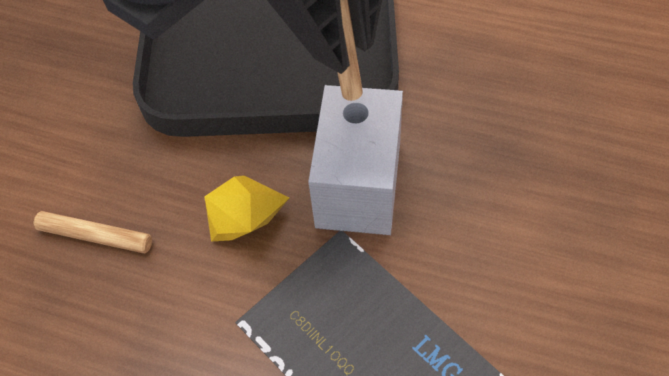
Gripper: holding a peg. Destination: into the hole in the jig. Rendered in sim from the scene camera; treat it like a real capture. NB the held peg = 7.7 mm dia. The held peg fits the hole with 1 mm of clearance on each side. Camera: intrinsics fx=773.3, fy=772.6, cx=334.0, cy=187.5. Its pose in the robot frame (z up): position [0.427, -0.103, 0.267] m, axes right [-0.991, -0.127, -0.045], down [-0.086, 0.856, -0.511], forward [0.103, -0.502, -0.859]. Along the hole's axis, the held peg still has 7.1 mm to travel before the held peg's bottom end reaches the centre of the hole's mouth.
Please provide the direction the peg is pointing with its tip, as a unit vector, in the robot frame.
[-0.10, 0.06, -0.99]

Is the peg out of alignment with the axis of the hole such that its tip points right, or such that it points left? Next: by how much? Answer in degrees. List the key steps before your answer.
Tip at [352, 94]
10 mm back along its center line: [349, 75]
If it were straight, that would be at [351, 76]
The difference has a component of 2.7 px left
At about 2.83 px/mm, that's 2.7 / 2.83 = 1.0 mm
Its back end leans asin(1.0 / 10) = 6° that way, so its tip points right
=> 6° right

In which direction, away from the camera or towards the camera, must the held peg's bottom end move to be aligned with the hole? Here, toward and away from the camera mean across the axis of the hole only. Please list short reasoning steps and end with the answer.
Tip at [352, 94], hole at [355, 113]
Gap along the axis ≈ 7.1 mm
Pushed straight in, it lands at [352, 105]
Its miss has a component of 7.3 px away from the camera
Scale that way ≈ 2.17 px/mm
Offset = 7.3 / 2.17 = 3.4 mm
=> Towards

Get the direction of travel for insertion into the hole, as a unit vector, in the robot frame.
[0.00, 0.00, -1.00]

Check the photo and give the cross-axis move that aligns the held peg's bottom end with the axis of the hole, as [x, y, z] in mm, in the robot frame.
[-1.4, 3.2, 0.0]

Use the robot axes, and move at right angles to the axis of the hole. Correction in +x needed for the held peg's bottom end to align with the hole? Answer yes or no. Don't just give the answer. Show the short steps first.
Move right ≈ 0.9 mm, along [-0.99, -0.14, 0.00]
Move away from the camera ≈ -3.4 mm, along [0.14, -0.99, 0.00]
x: 0.9 × -0.99 + -3.4 × 0.14 = -1.4 mm
=> No

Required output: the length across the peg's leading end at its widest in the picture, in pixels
17

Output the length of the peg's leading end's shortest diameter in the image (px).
12

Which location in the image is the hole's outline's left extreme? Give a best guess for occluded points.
[342, 113]

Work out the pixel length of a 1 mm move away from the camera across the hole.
2.2

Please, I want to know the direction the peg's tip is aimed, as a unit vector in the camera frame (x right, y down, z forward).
[0.14, 0.57, 0.81]
